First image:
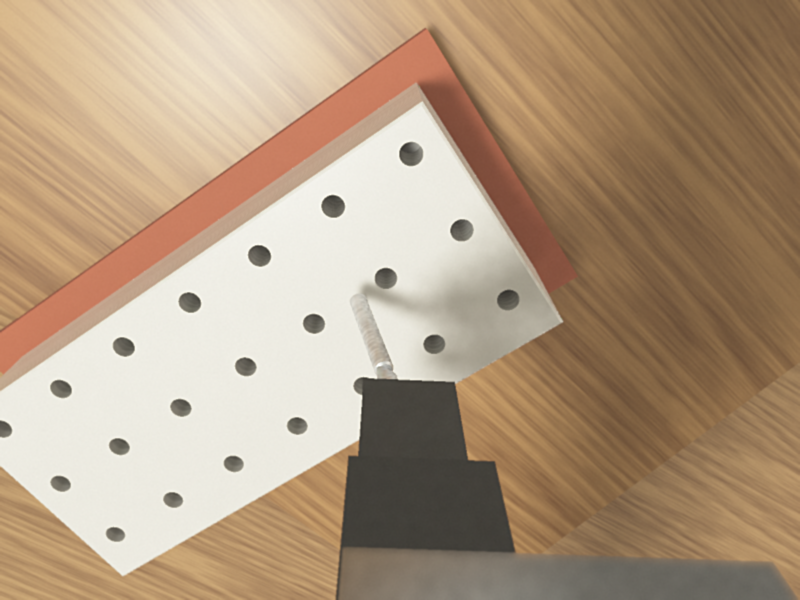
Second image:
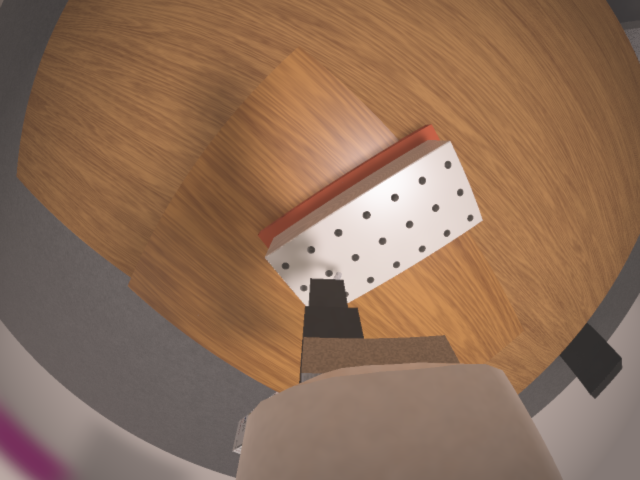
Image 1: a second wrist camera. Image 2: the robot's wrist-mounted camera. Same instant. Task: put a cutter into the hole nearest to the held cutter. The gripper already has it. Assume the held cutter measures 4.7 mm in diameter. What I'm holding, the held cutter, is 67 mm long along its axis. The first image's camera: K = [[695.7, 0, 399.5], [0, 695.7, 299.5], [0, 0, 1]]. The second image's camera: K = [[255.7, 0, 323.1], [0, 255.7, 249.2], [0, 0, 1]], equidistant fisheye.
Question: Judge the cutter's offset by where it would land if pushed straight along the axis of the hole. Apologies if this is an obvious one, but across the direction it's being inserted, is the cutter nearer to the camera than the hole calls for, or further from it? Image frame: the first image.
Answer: further

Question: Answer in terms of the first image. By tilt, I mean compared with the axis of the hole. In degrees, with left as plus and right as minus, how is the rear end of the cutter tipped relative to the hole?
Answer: -14.7°

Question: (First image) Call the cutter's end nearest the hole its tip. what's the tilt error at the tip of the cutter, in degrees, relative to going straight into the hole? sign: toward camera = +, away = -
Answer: +9.6°

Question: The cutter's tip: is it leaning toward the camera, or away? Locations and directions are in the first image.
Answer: toward

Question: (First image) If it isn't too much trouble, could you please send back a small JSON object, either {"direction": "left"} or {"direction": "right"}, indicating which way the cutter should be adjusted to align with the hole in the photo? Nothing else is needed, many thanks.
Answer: {"direction": "right"}
